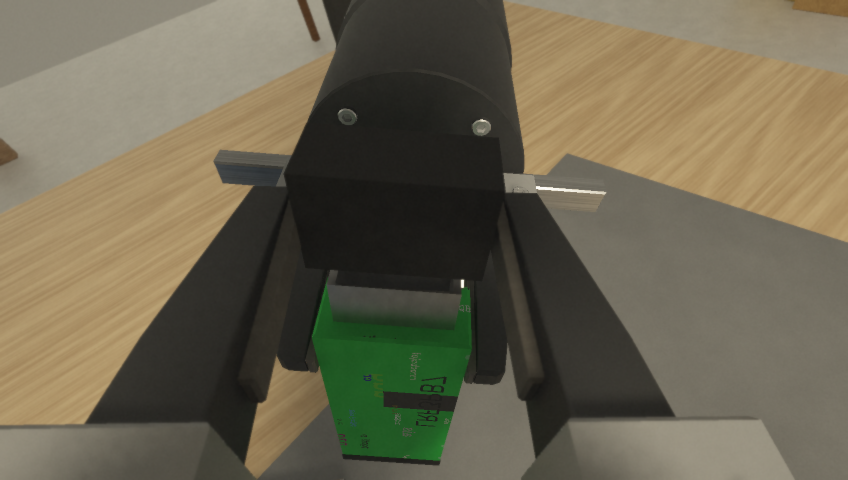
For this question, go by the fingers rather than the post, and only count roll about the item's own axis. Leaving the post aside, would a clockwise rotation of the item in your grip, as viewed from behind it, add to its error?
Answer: Yes
